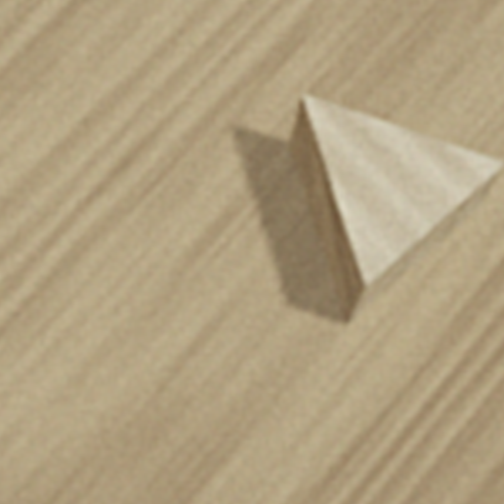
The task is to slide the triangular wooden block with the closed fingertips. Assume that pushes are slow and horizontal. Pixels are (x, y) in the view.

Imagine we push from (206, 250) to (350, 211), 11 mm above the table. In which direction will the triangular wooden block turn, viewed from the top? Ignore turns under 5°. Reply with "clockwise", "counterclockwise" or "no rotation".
no rotation
